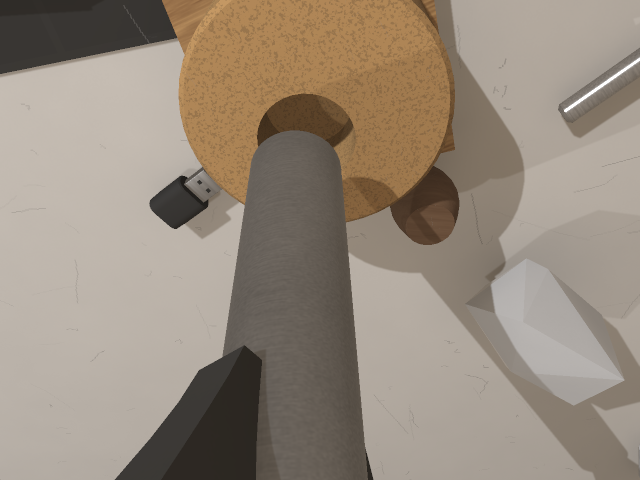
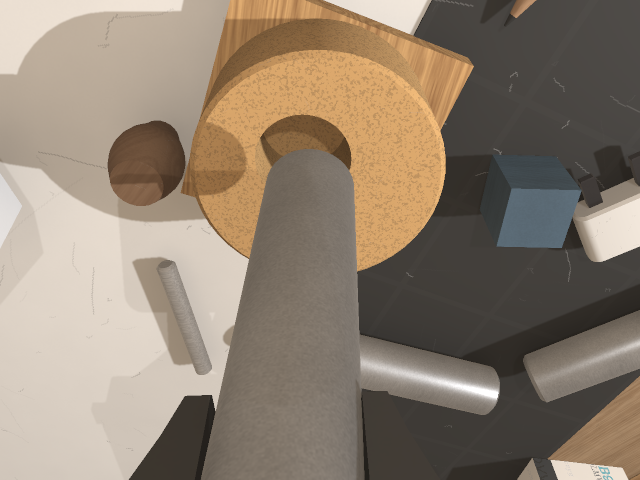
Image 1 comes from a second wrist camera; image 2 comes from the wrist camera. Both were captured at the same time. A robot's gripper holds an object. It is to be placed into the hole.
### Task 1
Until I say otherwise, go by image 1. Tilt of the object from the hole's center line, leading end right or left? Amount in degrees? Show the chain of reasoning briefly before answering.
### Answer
Leading end at [296, 167]
50 mm back along its center line: [292, 279]
If it were straight, that would be at [287, 274]
The difference has a component of 5.3 px right
At about 4.26 px/mm, that's 5.3 / 4.26 = 1.2 mm
Its tail end leans asin(1.2 / 50) = 1° that way, so its leading end points left
=> Left, 1°
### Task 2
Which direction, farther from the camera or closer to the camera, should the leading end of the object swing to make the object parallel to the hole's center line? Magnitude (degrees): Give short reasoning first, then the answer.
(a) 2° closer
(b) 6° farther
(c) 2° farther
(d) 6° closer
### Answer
Leading end at [296, 167]
50 mm back along its center line: [292, 279]
If it were straight, that would be at [287, 274]
The difference has a component of 5.0 px farther from the camera
At about 3.23 px/mm, that's 5.0 / 3.23 = 1.5 mm
Its tail end leans asin(1.5 / 50) = 2° that way, so its leading end points closer to the camera
=> c
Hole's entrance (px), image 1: [306, 140]
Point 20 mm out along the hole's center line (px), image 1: [304, 170]
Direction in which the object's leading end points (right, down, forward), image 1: [-0.03, -0.63, 0.77]
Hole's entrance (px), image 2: [303, 160]
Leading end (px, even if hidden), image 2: [310, 185]
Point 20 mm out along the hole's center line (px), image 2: [302, 189]
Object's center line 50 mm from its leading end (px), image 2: [300, 289]
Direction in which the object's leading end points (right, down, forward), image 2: [0.02, -0.58, 0.81]
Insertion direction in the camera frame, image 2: [-0.02, -0.58, 0.81]
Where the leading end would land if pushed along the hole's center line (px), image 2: [310, 156]
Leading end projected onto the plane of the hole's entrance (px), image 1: [298, 137]
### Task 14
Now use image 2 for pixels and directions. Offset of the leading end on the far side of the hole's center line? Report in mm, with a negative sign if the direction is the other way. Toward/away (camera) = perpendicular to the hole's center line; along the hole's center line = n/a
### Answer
-1.6
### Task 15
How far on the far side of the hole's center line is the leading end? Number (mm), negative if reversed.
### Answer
-1.6
